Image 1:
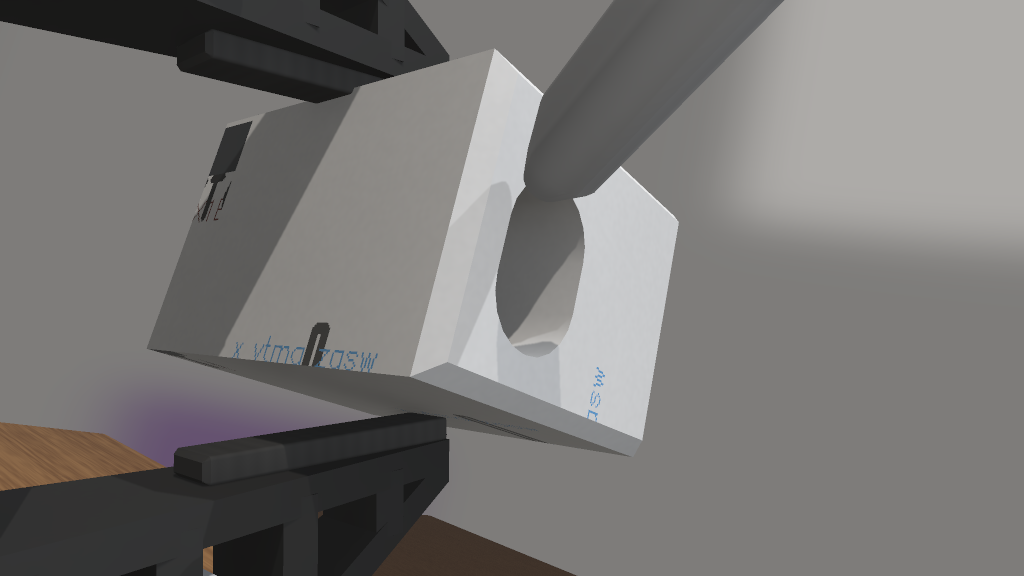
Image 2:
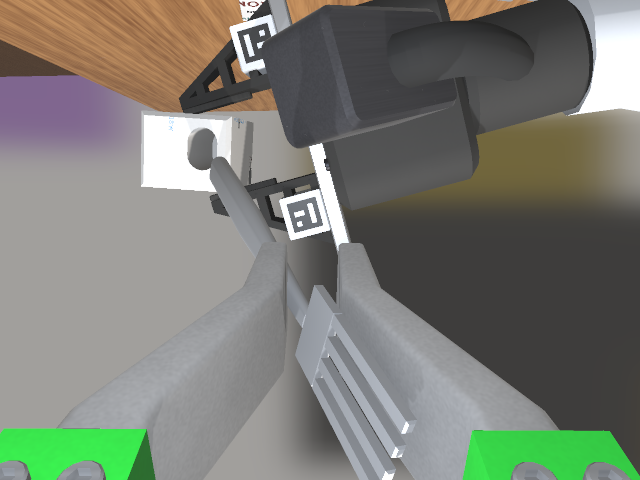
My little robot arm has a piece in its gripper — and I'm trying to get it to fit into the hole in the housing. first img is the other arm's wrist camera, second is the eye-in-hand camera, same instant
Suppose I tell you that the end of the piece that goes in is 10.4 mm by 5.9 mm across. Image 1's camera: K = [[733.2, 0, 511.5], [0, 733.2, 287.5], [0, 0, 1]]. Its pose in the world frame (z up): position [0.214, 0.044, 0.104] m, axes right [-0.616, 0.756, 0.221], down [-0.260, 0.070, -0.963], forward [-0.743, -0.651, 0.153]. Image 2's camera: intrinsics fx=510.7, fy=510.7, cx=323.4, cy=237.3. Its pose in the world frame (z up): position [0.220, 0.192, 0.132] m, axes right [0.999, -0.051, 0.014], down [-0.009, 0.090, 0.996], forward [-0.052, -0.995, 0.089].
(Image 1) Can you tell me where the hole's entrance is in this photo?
(543, 267)
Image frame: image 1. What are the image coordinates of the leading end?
(545, 170)
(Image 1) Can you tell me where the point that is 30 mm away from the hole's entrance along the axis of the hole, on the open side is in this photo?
(944, 255)
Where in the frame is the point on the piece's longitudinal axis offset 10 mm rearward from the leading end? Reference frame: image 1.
(615, 87)
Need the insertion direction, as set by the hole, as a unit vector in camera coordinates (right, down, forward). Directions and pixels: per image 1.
[-0.77, 0.00, 0.64]
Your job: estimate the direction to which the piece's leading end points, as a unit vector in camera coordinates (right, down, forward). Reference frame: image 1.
[-0.45, 0.44, 0.78]
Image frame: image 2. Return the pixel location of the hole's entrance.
(202, 149)
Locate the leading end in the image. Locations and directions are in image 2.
(216, 166)
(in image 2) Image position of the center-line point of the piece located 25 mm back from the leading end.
(232, 193)
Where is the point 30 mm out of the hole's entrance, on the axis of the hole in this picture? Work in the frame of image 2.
(174, 148)
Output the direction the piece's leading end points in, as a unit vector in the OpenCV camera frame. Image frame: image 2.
[-0.38, -0.47, 0.80]
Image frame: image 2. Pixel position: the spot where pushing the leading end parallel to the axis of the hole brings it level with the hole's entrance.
(218, 165)
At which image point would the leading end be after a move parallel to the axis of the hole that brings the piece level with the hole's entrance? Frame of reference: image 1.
(515, 174)
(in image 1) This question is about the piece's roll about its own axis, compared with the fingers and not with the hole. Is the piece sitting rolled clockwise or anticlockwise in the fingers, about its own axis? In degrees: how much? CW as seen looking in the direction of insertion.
14° clockwise
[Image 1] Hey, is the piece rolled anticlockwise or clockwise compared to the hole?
clockwise
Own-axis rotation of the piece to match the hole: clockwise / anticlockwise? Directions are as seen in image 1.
anticlockwise
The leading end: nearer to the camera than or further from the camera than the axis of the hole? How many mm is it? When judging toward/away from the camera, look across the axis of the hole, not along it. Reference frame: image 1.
2.9 mm nearer
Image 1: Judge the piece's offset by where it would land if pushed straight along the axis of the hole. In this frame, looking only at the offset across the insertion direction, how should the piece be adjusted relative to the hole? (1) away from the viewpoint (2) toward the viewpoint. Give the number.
1
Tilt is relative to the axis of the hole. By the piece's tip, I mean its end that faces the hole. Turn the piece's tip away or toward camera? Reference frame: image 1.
toward
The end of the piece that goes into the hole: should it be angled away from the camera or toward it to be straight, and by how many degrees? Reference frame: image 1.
Toward the camera, 17°
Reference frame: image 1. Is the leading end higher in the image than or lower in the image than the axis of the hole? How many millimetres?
7.9 mm higher
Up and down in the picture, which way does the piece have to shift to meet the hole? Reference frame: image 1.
Down
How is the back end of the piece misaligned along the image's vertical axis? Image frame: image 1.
Tilted up
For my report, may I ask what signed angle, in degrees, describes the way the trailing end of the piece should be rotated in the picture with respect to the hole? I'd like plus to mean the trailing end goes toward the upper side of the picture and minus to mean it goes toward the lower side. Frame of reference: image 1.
-28°
